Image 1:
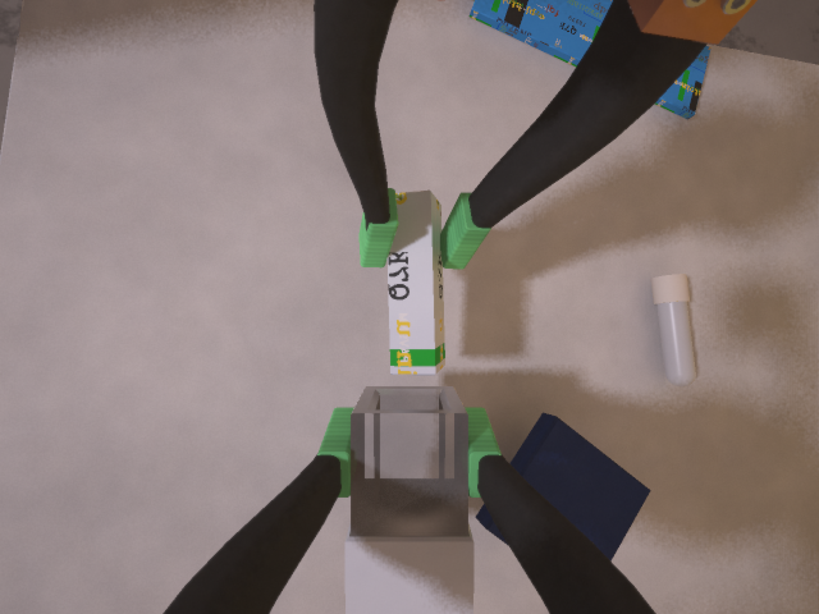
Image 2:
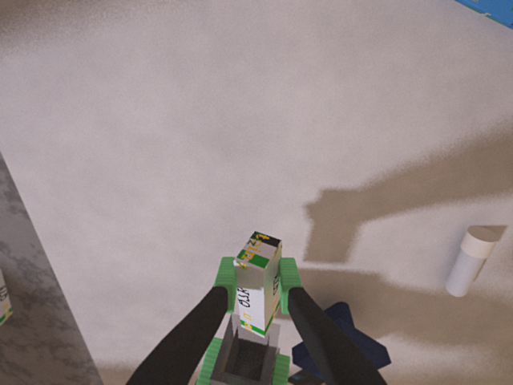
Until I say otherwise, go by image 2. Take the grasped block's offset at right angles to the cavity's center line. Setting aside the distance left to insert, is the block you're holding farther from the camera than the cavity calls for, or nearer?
Farther

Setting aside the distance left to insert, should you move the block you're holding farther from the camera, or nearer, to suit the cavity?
Nearer

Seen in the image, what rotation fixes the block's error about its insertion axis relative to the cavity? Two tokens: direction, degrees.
anticlockwise 13

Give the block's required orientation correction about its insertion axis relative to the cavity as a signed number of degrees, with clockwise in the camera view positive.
-13°

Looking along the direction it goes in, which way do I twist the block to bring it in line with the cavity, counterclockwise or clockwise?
Twist it 13° counterclockwise.

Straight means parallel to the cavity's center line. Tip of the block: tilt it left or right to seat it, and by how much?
Left by 2°

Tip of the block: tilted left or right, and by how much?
Right by 2°

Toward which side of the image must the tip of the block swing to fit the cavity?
Left

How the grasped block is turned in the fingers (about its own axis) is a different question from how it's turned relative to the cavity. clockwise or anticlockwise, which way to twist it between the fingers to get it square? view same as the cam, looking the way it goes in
anticlockwise

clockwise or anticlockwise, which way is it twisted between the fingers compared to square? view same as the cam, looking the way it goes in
clockwise

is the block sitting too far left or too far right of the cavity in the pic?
too far right

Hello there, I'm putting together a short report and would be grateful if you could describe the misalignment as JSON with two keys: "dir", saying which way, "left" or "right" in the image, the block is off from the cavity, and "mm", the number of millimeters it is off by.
{"dir": "right", "mm": 8.7}
